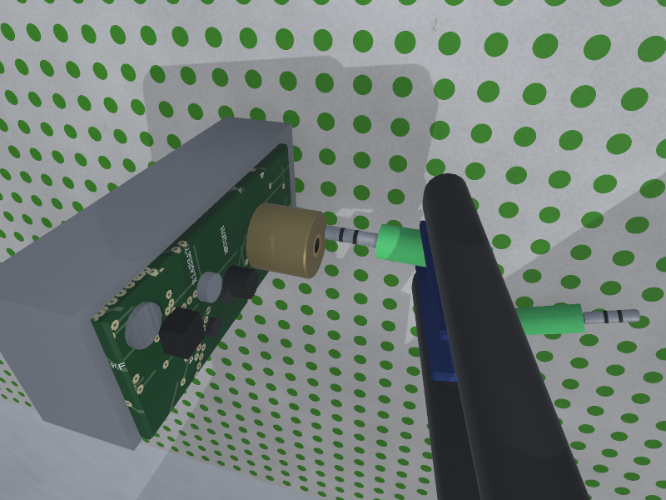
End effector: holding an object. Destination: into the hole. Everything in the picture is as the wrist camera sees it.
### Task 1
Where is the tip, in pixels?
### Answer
(324, 231)
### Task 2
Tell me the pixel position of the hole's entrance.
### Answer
(316, 245)
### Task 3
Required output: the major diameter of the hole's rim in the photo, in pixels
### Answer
16
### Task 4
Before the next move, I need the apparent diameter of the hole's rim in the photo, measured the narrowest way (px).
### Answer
4
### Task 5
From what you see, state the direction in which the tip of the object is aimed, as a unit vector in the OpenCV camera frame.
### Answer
[-0.95, -0.17, 0.25]
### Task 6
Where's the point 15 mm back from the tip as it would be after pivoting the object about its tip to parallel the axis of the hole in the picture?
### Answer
(383, 241)
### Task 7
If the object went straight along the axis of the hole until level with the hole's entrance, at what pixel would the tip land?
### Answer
(320, 231)
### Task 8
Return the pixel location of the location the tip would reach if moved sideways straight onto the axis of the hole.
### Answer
(320, 246)
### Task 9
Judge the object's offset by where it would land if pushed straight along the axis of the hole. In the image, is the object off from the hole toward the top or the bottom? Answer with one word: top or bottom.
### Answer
top
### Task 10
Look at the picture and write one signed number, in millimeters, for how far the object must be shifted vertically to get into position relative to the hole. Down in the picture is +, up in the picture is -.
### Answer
+3.6 mm
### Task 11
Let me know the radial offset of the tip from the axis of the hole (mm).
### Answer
3.8
